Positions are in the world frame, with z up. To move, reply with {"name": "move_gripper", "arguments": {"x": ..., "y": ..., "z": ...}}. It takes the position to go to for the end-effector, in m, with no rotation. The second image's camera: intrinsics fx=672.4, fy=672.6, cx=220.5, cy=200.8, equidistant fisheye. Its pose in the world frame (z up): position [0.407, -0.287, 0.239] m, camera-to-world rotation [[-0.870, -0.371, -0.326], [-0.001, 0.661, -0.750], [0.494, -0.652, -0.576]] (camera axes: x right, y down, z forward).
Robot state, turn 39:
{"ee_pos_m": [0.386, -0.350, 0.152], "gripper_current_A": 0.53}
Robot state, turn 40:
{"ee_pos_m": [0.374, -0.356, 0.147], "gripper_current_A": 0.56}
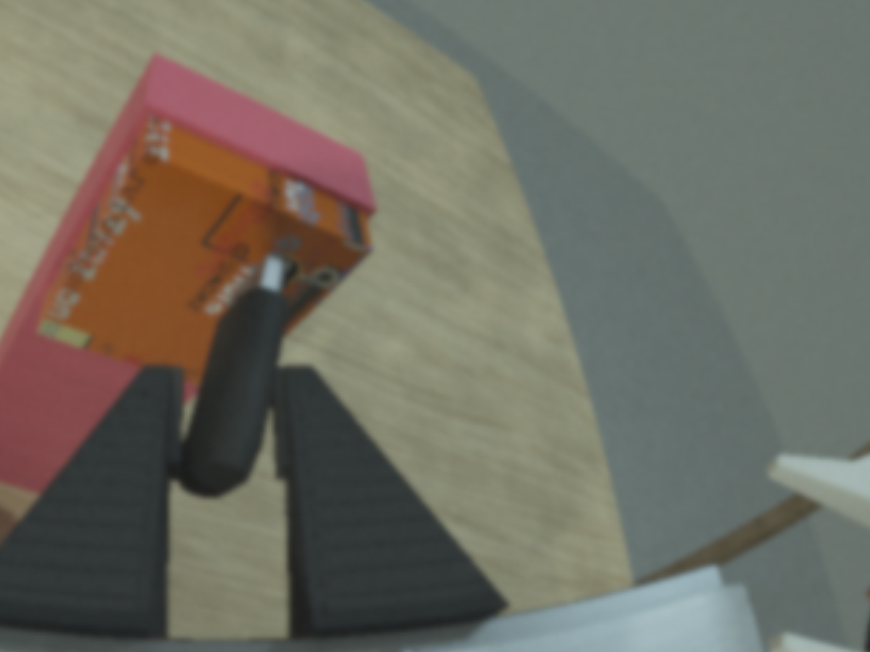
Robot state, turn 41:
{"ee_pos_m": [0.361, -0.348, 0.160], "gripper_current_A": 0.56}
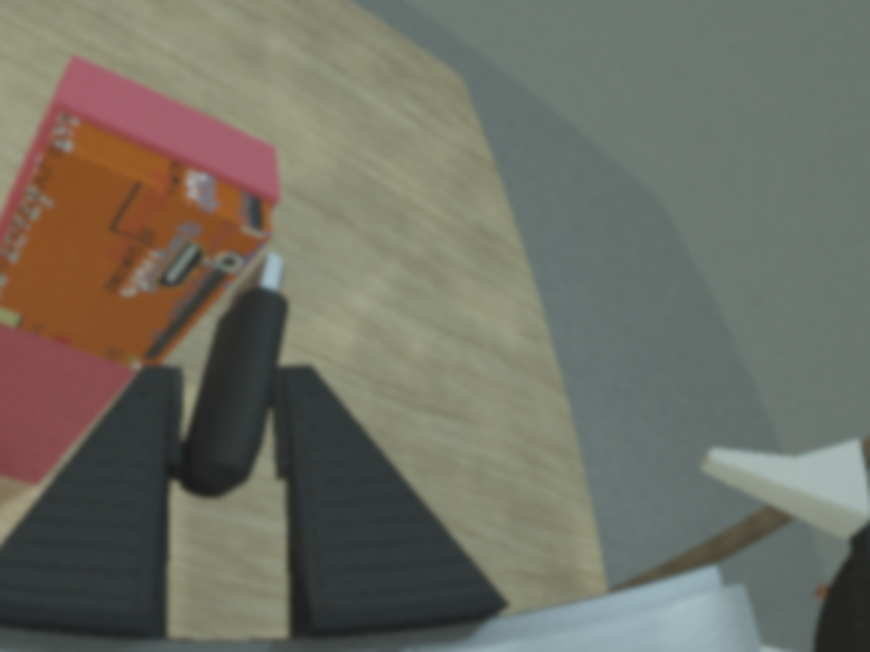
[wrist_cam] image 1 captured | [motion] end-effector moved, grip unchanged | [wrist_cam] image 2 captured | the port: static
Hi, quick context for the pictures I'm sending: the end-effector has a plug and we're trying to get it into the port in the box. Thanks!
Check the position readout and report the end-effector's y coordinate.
-0.348
